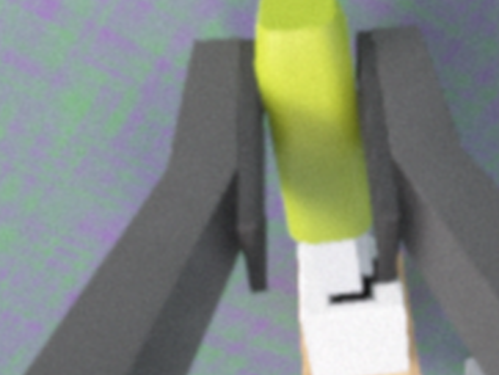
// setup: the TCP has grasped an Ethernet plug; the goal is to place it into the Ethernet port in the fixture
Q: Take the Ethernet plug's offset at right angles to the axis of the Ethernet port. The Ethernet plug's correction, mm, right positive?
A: 1.6 mm
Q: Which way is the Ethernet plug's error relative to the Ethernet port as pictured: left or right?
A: Left
